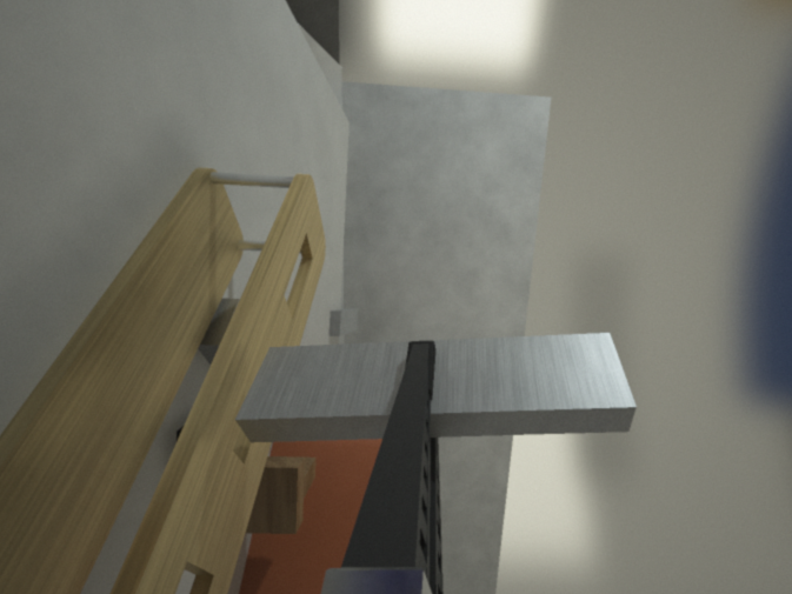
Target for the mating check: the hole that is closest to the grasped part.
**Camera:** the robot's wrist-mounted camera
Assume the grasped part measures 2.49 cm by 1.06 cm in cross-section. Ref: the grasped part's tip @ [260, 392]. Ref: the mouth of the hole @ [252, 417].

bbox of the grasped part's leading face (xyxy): [234, 347, 281, 442]
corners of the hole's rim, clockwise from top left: [259, 372], [268, 389], [244, 464], [232, 450]
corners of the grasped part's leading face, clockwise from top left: [269, 347], [281, 370], [250, 442], [234, 419]
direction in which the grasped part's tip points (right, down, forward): [-1.00, 0.05, 0.06]
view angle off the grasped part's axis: 62 deg
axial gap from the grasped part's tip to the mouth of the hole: 7.2 mm
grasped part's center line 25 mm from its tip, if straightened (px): [349, 395]
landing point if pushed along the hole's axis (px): [234, 391]

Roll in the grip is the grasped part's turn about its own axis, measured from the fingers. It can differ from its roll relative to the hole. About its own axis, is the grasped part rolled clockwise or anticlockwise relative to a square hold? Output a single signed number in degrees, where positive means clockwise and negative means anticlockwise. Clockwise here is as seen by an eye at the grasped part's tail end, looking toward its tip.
0

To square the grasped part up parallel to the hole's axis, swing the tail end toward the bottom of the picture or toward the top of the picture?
down

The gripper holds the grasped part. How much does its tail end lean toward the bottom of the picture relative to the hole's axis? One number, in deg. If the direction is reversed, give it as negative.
-3

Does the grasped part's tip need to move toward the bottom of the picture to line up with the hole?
yes

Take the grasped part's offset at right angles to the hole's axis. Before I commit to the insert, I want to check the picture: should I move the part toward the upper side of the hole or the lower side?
Move it toward the lower side in the picture.

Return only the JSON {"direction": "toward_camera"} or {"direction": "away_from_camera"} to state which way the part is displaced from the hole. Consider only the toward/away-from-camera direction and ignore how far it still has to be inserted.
{"direction": "toward_camera"}

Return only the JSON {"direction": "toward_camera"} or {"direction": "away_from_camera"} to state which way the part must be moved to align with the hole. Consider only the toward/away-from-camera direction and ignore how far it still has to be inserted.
{"direction": "away_from_camera"}

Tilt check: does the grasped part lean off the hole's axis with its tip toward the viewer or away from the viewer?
away

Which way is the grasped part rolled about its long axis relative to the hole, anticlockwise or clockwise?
clockwise

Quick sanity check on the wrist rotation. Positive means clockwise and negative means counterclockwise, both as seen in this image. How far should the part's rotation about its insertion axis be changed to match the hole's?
-9°
